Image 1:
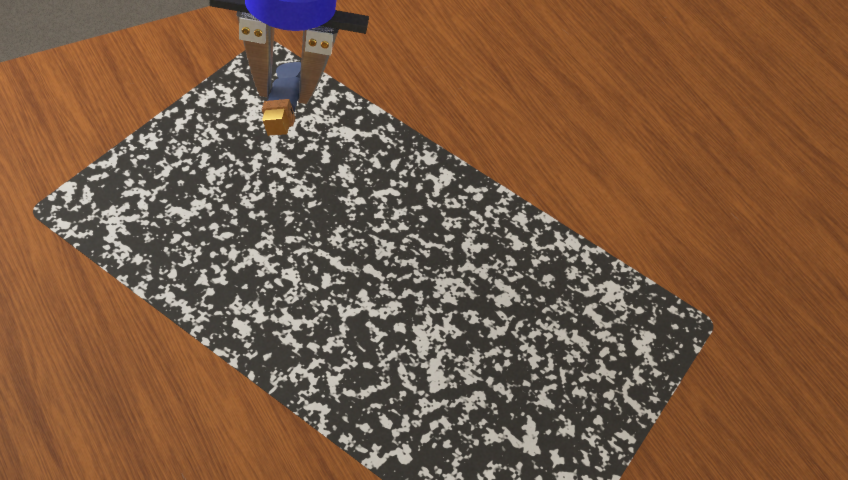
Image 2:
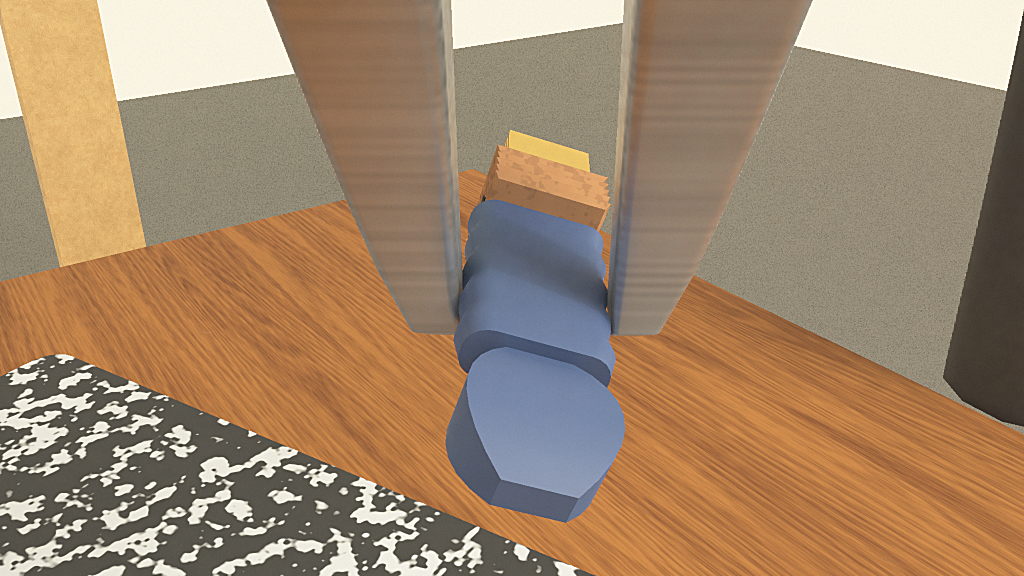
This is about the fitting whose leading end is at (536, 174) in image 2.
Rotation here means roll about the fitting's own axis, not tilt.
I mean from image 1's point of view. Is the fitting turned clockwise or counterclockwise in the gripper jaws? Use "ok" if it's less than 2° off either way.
Counterclockwise
